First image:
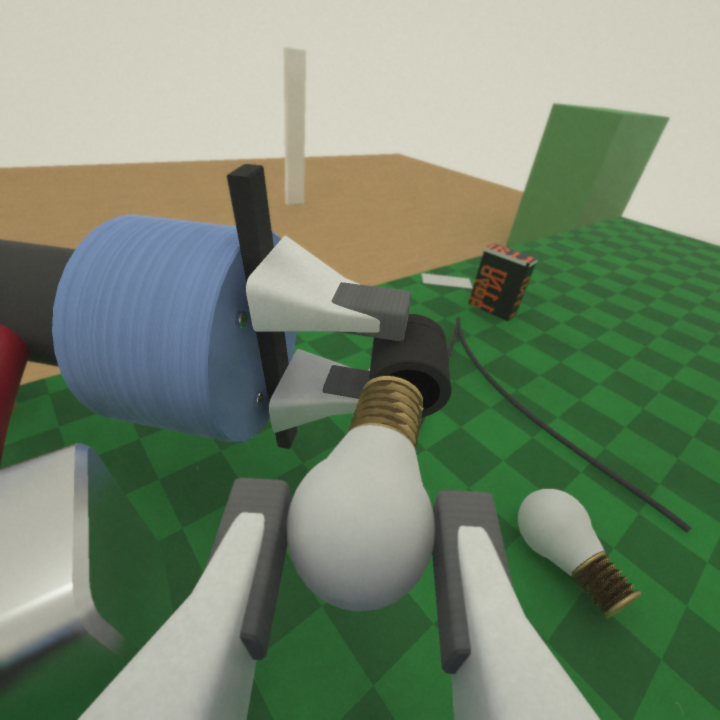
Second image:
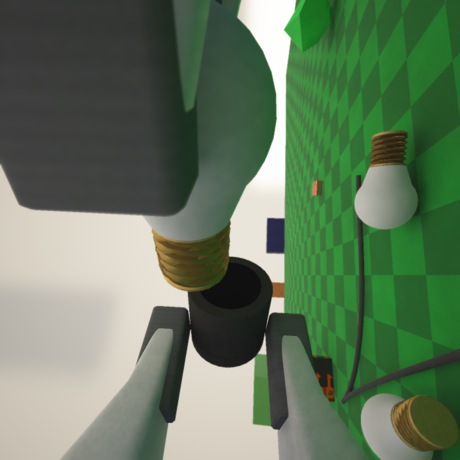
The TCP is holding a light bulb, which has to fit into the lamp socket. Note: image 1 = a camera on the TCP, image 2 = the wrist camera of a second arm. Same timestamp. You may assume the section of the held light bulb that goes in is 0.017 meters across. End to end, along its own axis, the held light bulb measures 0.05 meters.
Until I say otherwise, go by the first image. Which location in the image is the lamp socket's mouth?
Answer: (409, 392)
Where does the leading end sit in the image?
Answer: (392, 397)
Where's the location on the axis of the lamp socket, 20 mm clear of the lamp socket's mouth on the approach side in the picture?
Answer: (408, 446)
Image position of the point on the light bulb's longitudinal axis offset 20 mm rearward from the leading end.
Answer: (376, 460)
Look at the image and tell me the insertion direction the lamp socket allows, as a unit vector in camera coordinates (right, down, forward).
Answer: [0.10, -0.65, 0.75]
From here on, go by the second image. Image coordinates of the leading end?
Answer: (195, 264)
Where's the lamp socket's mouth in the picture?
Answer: (230, 283)
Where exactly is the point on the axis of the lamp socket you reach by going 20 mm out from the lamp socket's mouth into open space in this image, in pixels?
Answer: (233, 226)
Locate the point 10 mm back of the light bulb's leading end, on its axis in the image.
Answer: (192, 236)
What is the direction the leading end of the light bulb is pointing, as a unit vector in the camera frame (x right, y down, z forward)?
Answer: [-0.04, 0.73, 0.68]
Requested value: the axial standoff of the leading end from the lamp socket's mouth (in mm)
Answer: 11.6 mm
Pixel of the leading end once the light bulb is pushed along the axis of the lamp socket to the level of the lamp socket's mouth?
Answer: (196, 295)
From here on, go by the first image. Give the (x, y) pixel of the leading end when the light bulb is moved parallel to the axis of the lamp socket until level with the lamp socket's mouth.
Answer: (393, 368)
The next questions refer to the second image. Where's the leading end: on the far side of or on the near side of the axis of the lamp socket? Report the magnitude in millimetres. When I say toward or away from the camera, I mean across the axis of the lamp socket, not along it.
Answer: near side, 4.5 mm
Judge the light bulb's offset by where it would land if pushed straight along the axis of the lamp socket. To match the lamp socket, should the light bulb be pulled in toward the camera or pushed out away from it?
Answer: Pushed out
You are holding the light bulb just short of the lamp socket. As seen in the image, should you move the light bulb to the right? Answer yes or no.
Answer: Yes
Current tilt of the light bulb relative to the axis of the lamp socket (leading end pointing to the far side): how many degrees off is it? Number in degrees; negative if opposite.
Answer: 8
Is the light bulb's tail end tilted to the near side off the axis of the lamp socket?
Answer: yes
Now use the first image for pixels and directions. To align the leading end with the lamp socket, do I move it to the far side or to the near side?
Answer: far side
